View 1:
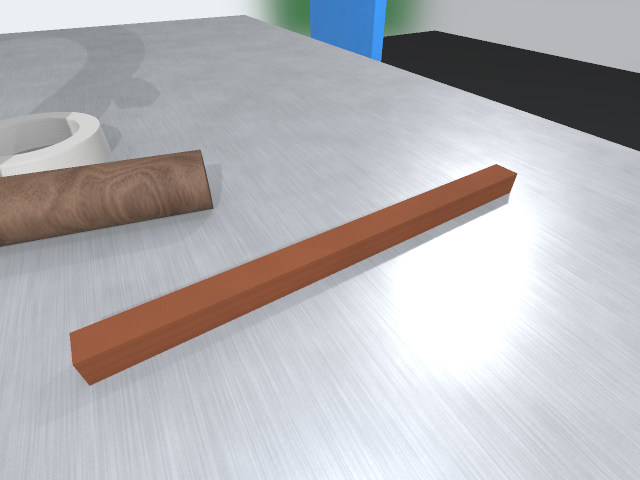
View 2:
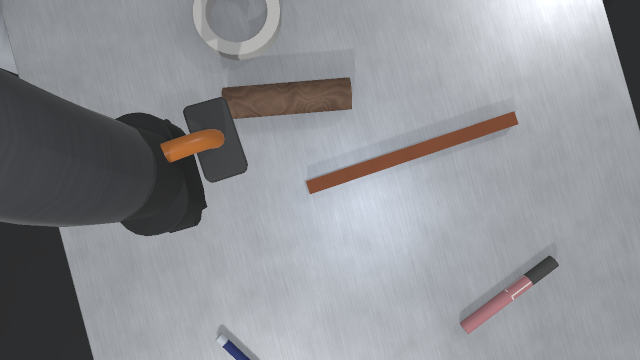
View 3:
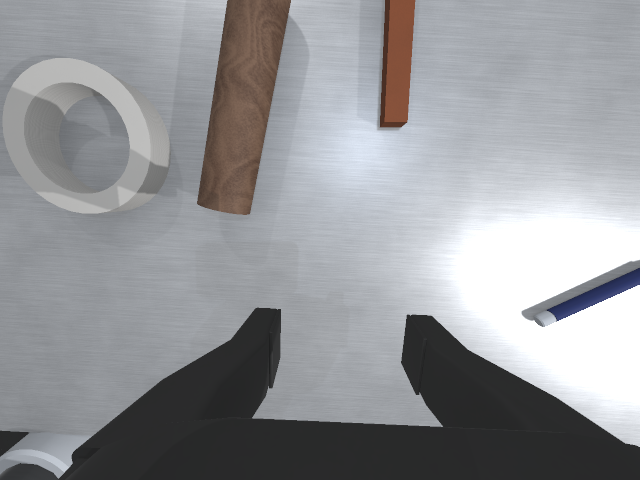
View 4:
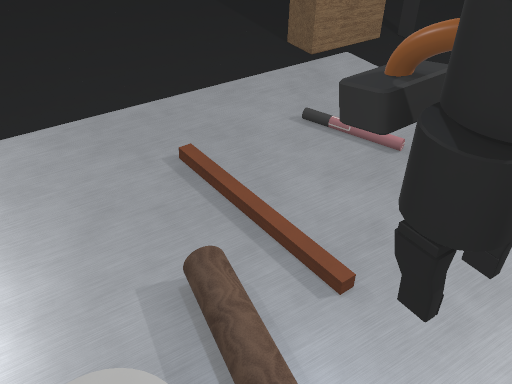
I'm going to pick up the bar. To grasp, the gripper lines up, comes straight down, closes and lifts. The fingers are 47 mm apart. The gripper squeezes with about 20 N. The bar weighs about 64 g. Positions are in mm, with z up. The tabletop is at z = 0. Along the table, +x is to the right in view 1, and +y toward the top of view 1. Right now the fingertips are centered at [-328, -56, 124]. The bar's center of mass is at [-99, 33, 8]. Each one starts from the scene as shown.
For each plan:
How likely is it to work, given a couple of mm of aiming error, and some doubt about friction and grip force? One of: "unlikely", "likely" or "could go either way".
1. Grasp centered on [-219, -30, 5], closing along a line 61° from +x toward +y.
unlikely
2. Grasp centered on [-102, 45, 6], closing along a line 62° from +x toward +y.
unlikely
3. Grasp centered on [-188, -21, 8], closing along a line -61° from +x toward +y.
likely
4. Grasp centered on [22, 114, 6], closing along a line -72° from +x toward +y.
unlikely
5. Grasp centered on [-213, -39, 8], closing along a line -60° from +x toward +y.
likely
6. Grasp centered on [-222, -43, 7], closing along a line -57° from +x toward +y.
could go either way
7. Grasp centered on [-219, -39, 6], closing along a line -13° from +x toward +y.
unlikely
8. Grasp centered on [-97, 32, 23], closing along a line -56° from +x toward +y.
unlikely
